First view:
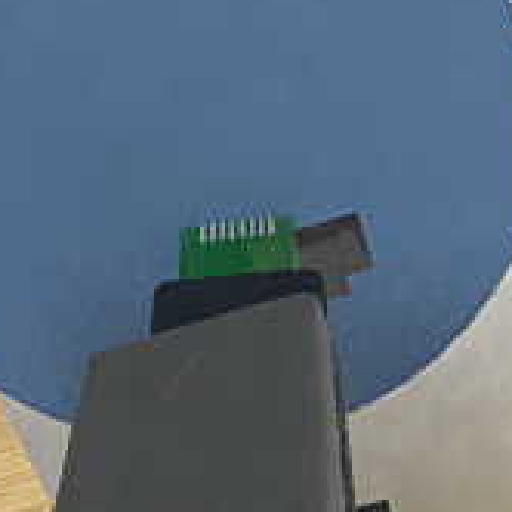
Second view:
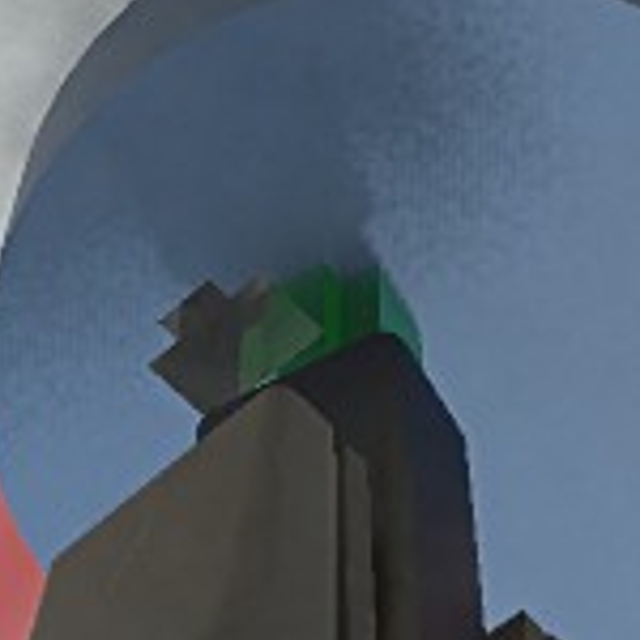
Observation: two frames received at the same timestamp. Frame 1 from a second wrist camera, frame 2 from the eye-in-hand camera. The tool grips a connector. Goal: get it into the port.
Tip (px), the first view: (240, 246)
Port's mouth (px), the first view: (310, 256)
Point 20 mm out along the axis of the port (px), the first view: (321, 361)
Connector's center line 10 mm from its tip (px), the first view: (241, 297)
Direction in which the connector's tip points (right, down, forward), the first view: [0.00, -0.62, 0.78]
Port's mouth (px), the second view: (235, 348)
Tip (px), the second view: (331, 329)
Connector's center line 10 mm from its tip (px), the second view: (331, 397)
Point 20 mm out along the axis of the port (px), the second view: (227, 496)
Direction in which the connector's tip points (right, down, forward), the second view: [0.03, -0.61, 0.79]
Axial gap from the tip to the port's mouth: 0 mm
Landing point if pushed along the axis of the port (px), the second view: (331, 328)
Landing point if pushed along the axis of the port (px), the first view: (240, 245)
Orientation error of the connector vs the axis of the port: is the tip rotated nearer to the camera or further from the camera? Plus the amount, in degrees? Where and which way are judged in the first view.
Nearer, 1 degree
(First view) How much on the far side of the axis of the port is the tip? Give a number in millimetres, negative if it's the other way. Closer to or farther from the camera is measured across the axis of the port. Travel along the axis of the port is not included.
-2
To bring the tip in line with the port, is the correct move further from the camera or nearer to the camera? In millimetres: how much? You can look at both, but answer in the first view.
Further, 2 mm
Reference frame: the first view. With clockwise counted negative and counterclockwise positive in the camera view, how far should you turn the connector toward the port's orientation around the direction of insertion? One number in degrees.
+13°
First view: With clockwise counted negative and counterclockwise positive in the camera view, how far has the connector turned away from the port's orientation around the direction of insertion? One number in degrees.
-13°
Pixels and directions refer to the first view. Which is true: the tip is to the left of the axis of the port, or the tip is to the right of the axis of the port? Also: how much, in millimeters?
Left, 7 mm
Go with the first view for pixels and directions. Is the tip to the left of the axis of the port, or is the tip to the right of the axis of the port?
Left
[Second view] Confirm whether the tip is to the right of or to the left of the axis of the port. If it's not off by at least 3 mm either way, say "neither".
Right
